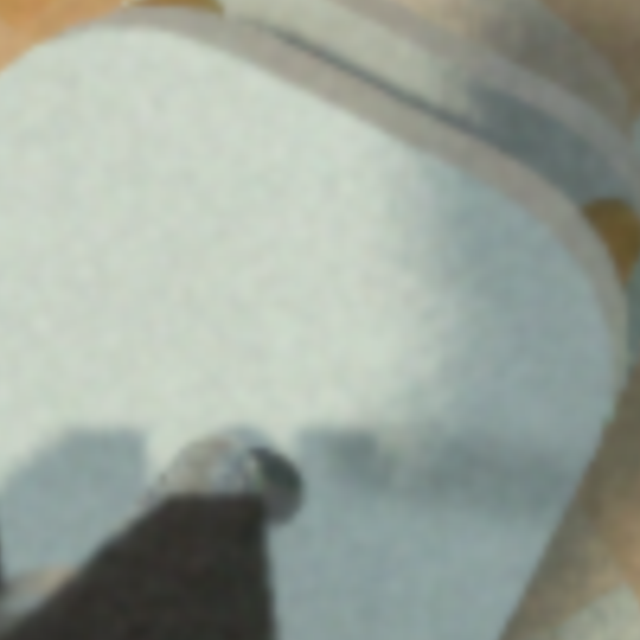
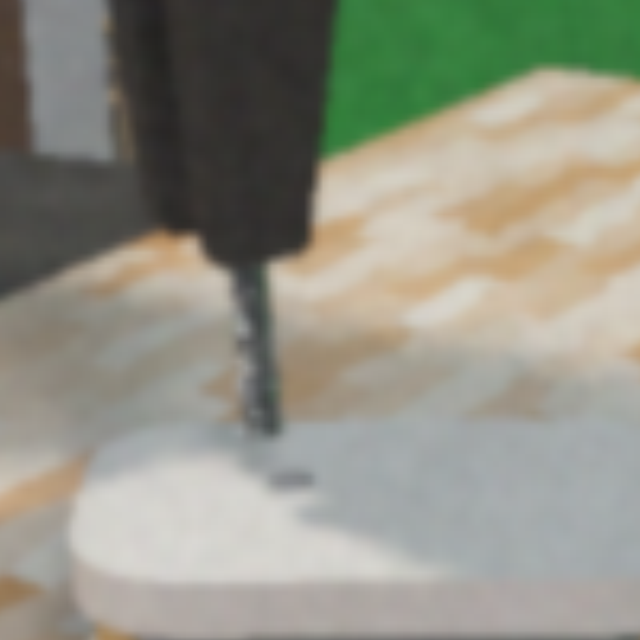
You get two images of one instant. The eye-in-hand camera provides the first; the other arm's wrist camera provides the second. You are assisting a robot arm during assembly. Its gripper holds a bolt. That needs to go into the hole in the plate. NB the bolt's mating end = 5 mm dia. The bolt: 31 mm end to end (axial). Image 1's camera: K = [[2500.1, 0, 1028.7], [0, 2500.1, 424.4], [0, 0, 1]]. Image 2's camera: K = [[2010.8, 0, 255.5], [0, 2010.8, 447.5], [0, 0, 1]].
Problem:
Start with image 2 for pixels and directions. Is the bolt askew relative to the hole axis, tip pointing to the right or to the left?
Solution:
Right
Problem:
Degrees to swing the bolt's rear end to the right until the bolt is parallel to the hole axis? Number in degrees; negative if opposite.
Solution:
3.2
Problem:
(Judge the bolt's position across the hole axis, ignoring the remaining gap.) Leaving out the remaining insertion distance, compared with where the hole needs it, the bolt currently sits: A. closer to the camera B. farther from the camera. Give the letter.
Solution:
A
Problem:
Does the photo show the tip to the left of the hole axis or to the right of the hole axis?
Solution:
Left
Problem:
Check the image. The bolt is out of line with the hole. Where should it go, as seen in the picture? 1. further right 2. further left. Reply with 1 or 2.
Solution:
1
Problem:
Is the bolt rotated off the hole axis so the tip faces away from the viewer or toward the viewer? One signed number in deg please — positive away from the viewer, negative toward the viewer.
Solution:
-1.6
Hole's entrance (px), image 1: (260, 488)
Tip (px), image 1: (218, 474)
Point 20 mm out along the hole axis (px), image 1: (151, 626)
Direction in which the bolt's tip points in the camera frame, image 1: [-0.05, -0.31, 0.95]
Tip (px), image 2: (263, 435)
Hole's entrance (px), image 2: (291, 480)
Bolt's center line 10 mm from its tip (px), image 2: (256, 351)
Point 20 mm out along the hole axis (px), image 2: (287, 316)
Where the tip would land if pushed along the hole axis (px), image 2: (265, 487)
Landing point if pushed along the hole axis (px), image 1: (251, 435)
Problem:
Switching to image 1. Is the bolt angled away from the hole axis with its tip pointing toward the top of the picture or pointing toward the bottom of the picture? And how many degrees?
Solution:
Unclear from this view: probably between 11.0 degrees up and 27.0 degrees down. A closer look or another angle would help.
